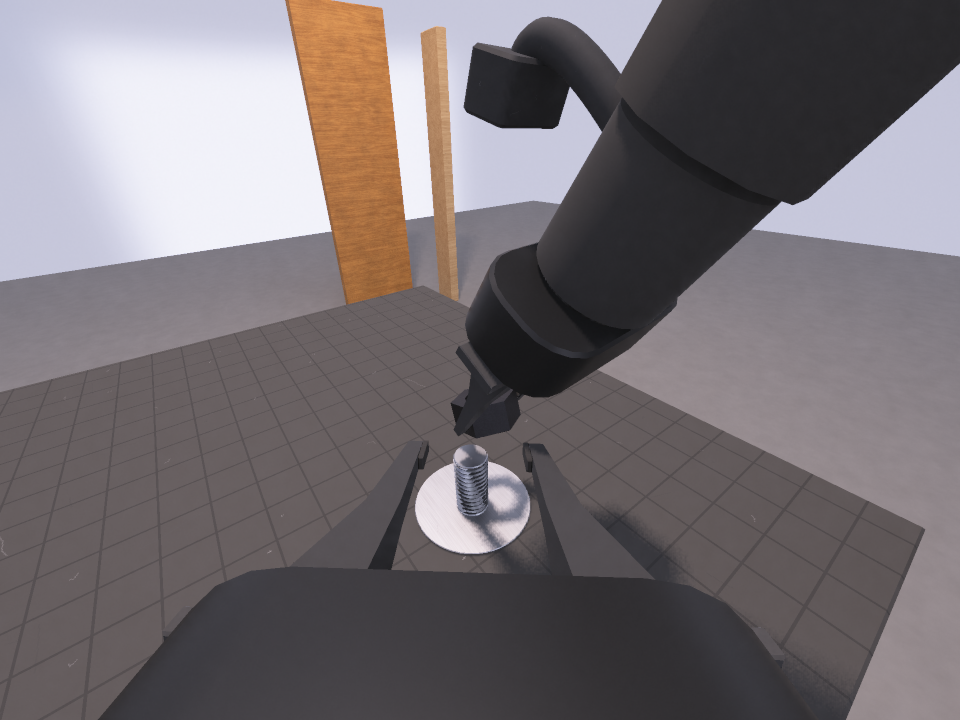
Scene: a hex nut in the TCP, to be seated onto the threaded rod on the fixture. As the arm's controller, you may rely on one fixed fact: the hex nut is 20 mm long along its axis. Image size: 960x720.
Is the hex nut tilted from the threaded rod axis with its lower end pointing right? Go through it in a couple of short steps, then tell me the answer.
Lower end at (489, 422)
10 mm back along its center line: (486, 409)
If it were straight, that would be at (489, 410)
The difference has a component of 2.8 px left
At about 1.5 px/mm, that's 2.8 / 1.5 = 1.9 mm
Its tail end leans asin(1.9 / 10) = 11° that way, so its lower end points right
Answer: yes
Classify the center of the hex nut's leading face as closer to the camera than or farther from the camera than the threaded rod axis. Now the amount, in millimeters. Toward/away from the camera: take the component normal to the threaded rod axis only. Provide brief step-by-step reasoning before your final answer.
Lower end at (489, 422), threaded rod at (470, 455)
Gap along the axis ≈ 17.7 mm
Pushed straight on, it lands at (489, 442)
Its miss has a component of 12.4 px farther from the camera
Scale that way ≈ 1.0 px/mm
Offset = 12.4 / 1.0 = 12.4 mm
Answer: 12.4 mm farther
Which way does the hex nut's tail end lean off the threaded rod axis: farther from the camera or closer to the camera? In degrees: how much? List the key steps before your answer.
Lower end at (489, 422)
10 mm back along its center line: (486, 409)
If it were straight, that would be at (489, 410)
The difference has a component of 2.2 px farther from the camera
At about 0.9 px/mm, that's 2.2 / 0.9 = 2.4 mm
Its tail end leans asin(2.4 / 10) = 14° that way, so its lower end points closer to the camera
Answer: 14° farther
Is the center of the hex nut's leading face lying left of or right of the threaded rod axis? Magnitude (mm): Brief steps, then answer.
Lower end at (489, 422), threaded rod at (470, 455)
Gap along the axis ≈ 17.7 mm
Pushed straight on, it lands at (489, 442)
Its miss has a component of 19.2 px right
Scale that way ≈ 1.45 px/mm
Offset = 19.2 / 1.45 = 13.2 mm
Answer: 13.2 mm right
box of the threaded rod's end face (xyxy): [454, 444, 486, 467]
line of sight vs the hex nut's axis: 66°
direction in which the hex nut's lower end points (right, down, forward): [0.21, 0.94, 0.26]
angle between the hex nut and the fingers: 50°
